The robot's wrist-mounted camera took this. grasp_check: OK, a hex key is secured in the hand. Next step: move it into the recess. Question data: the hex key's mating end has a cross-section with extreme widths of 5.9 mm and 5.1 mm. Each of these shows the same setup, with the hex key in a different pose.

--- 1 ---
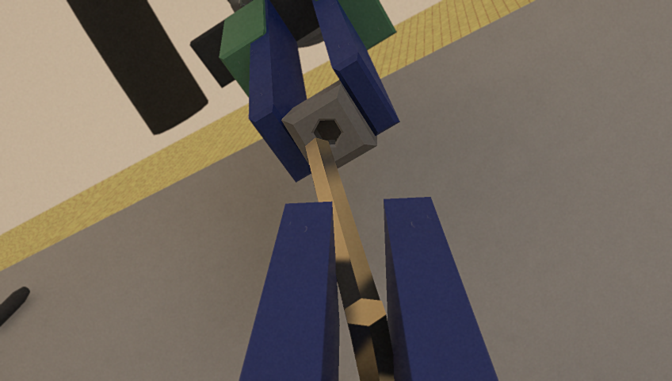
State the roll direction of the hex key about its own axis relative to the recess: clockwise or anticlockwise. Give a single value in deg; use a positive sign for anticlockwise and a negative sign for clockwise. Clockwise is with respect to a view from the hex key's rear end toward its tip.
-21
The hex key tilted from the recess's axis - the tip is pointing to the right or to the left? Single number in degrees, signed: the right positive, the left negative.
-11
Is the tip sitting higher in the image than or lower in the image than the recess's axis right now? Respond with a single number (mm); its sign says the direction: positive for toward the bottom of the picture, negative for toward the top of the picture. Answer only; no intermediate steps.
2.0

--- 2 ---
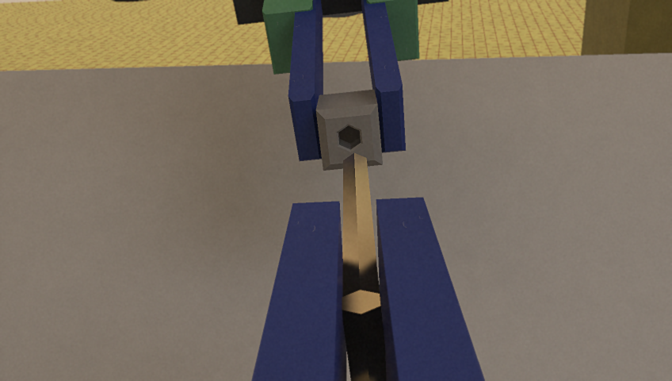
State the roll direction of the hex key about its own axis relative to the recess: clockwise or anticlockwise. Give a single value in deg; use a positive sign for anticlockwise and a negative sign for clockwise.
1
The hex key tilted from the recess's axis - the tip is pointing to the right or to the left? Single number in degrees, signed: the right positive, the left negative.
0
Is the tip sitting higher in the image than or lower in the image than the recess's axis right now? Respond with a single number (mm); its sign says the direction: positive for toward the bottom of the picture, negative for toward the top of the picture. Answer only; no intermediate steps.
-1.2

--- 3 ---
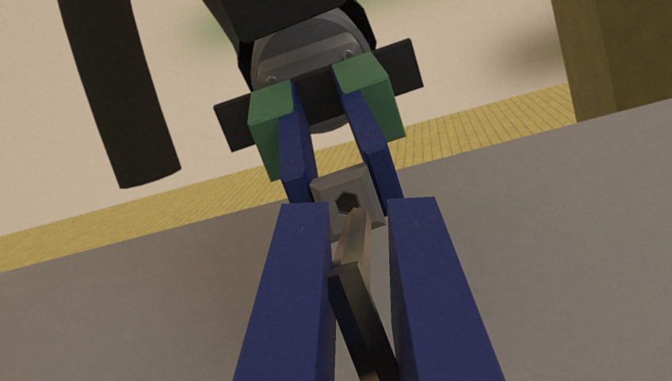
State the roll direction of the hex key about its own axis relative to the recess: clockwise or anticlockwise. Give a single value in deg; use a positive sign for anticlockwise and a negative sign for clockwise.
2
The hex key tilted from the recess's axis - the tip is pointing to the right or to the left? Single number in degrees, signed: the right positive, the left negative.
3
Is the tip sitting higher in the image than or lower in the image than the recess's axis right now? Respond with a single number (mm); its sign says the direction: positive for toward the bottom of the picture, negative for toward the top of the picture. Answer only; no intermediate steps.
0.6

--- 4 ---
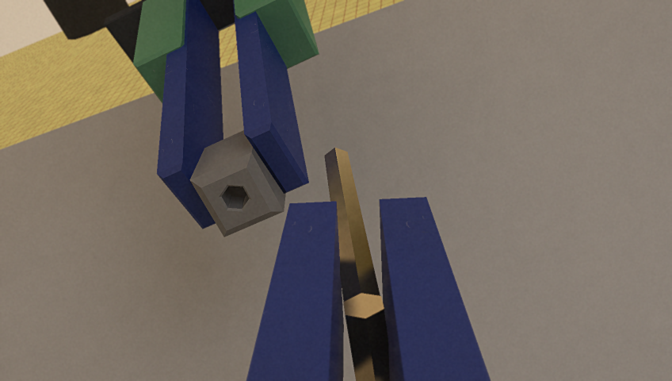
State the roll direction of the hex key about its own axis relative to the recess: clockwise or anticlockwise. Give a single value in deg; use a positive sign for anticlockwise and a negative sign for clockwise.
-16
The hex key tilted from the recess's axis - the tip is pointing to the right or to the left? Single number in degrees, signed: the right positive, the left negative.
-2
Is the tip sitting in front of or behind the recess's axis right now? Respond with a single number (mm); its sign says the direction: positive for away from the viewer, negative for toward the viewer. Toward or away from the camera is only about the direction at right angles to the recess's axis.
-14.9

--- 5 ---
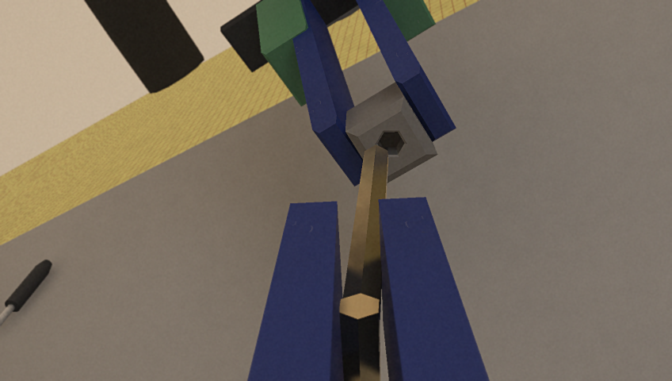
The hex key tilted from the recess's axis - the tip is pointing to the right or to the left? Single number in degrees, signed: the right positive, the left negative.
4
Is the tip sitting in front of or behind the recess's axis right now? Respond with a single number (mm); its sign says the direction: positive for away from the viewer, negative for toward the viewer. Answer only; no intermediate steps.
-1.6

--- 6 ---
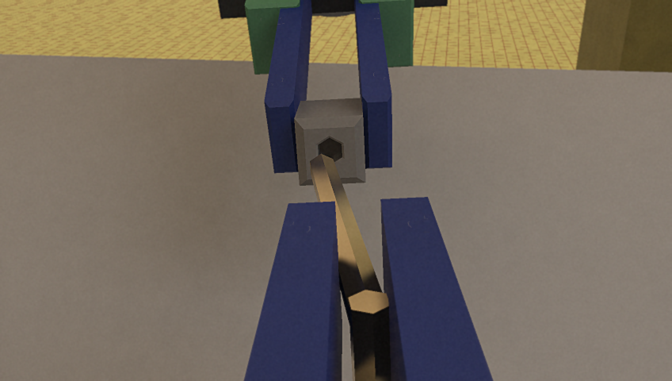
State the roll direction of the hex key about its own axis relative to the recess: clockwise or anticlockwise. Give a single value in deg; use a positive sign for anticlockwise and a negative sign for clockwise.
0
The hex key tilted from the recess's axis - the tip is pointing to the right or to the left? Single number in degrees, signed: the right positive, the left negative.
-8
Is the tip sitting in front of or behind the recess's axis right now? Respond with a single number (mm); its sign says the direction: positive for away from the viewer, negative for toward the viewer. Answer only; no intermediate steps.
0.4

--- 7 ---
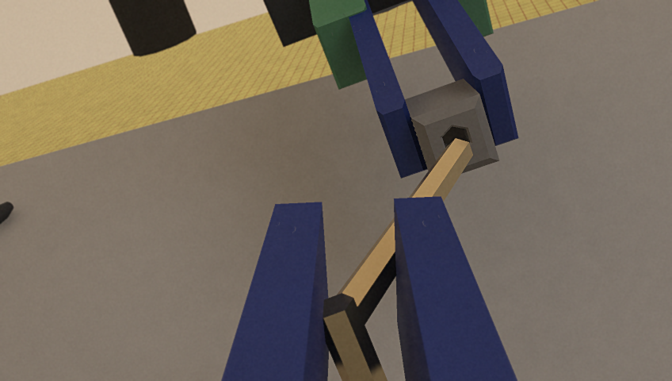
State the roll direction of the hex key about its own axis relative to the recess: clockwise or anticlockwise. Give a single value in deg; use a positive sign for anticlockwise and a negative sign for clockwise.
0
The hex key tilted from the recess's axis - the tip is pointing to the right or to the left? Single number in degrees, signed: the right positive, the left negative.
24
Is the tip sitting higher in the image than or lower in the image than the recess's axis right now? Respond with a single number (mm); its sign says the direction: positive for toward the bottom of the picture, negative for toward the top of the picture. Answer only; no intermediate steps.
-0.6

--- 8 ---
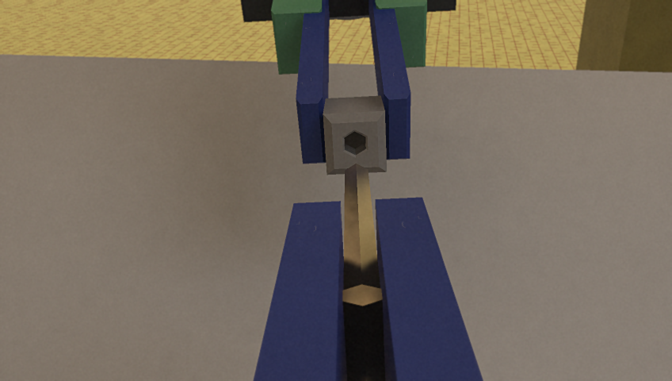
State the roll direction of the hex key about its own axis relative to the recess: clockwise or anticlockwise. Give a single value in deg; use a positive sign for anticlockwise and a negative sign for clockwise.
0
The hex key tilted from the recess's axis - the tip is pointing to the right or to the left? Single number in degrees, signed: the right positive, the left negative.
0
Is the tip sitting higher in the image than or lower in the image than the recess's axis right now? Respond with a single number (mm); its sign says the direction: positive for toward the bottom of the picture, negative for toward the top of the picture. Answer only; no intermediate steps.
0.0
